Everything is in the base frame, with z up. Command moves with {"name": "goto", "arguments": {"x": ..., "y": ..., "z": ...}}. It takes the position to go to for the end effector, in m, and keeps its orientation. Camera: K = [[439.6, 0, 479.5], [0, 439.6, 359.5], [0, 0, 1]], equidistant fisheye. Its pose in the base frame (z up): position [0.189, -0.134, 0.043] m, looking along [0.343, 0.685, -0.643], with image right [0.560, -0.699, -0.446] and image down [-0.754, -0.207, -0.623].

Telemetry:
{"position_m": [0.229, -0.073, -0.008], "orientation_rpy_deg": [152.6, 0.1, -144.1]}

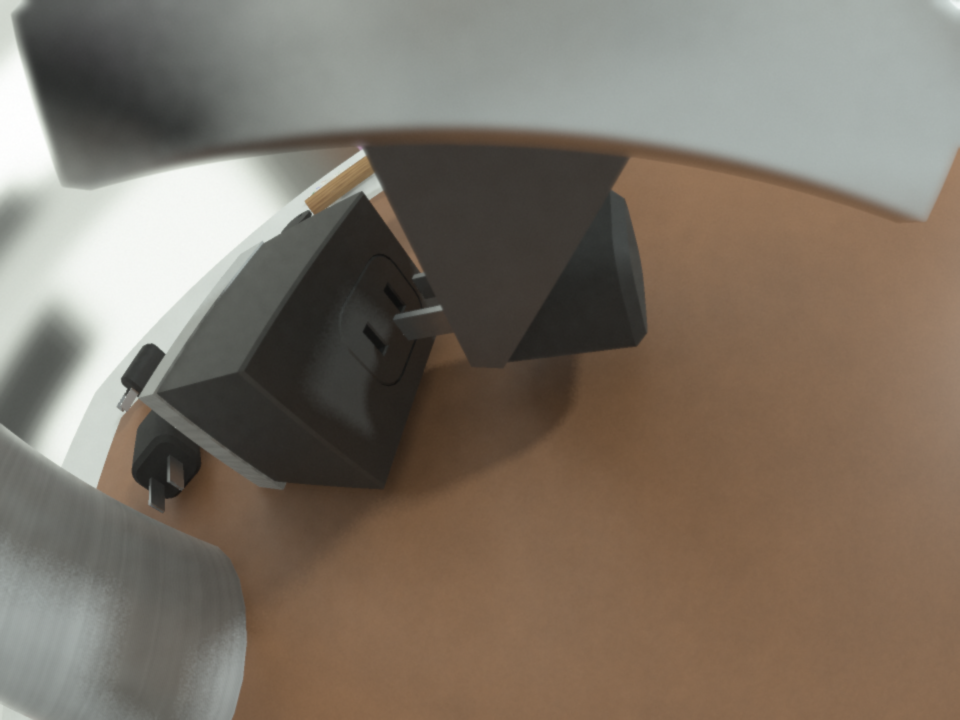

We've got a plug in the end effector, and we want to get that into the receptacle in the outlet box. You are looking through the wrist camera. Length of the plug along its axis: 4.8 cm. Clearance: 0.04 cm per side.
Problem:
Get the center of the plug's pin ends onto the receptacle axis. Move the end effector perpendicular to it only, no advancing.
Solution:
{"name": "goto", "arguments": {"x": 0.227, "y": -0.074, "z": -0.008}}

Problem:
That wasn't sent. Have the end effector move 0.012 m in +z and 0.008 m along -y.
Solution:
{"name": "goto", "arguments": {"x": 0.229, "y": -0.081, "z": 0.004}}
